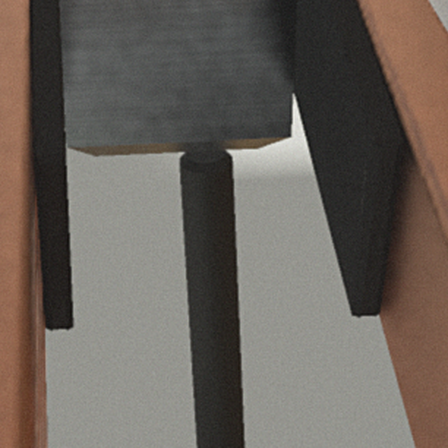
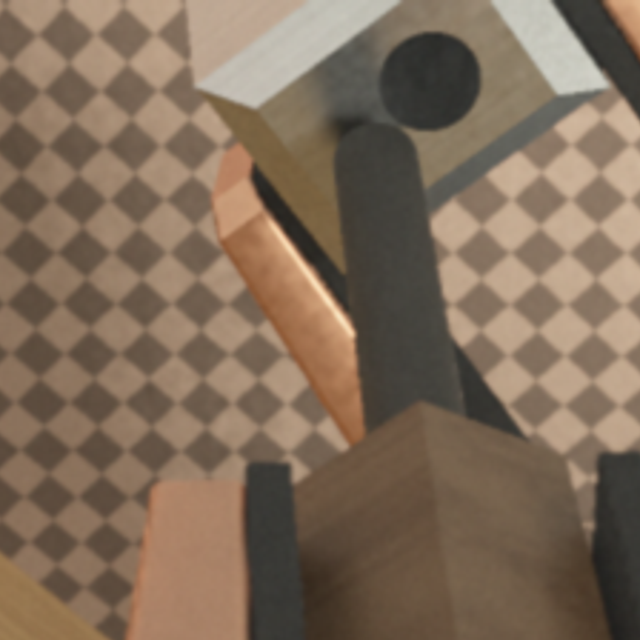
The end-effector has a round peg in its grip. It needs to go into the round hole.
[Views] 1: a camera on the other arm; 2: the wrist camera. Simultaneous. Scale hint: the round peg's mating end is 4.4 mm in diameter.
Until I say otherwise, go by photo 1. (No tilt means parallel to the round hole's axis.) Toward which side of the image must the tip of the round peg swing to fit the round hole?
Right

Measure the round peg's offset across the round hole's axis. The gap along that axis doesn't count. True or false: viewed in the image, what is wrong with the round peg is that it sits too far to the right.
True

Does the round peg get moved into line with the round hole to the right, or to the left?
left
